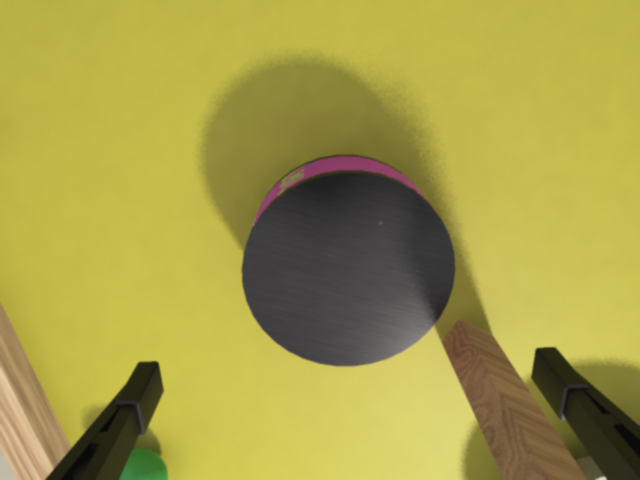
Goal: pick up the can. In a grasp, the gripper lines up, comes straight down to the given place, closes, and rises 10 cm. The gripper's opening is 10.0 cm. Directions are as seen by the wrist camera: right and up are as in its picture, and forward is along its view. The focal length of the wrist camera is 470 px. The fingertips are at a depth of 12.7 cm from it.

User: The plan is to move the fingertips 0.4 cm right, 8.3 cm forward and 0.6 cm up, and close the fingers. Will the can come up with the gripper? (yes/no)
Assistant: yes
